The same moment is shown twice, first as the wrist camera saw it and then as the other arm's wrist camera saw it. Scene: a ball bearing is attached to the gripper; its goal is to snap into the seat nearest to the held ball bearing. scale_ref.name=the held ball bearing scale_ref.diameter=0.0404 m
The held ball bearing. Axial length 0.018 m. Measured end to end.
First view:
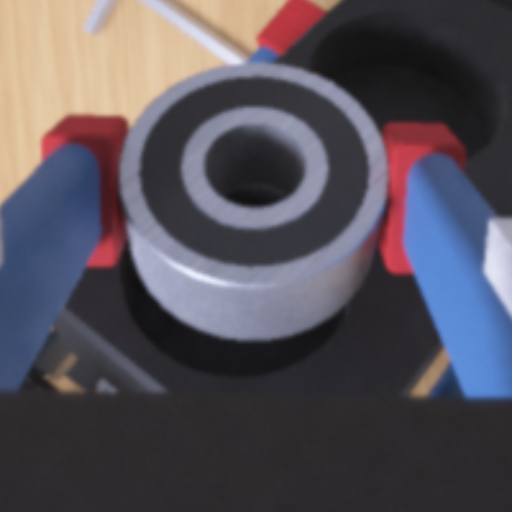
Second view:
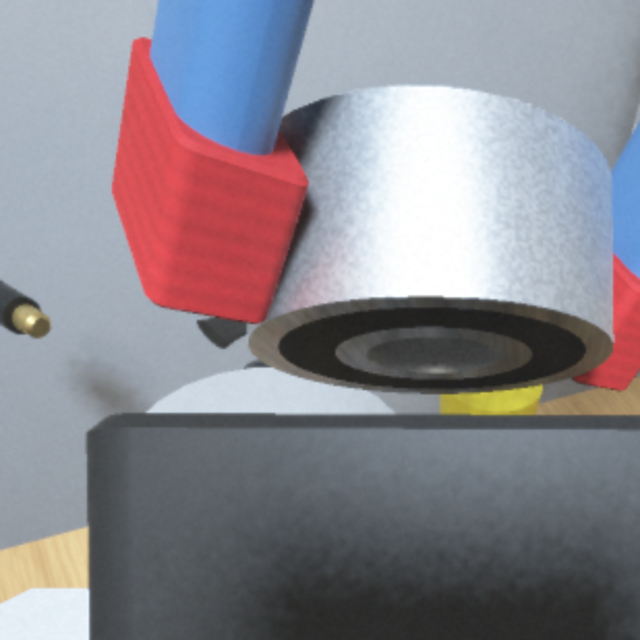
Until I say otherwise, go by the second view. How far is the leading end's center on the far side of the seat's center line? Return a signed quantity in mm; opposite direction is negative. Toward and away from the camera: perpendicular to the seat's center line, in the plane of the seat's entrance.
+2.3

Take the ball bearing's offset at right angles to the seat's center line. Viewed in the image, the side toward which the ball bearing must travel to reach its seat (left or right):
Left

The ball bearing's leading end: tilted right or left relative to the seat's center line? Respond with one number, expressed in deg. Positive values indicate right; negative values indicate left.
+1
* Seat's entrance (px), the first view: (239, 264)
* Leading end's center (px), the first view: (254, 225)
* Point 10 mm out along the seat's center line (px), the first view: (240, 236)
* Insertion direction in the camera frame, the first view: [-0.06, 0.55, 0.83]
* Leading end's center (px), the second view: (435, 356)
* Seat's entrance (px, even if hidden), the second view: (423, 455)
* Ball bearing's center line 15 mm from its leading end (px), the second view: (432, 224)
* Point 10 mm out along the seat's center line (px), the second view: (423, 365)
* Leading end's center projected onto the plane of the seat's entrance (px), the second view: (435, 458)
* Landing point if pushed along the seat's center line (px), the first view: (253, 258)

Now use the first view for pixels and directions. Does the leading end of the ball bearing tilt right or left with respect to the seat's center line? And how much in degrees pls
Right, 1°

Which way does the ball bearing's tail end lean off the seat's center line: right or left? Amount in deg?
Left, 1°
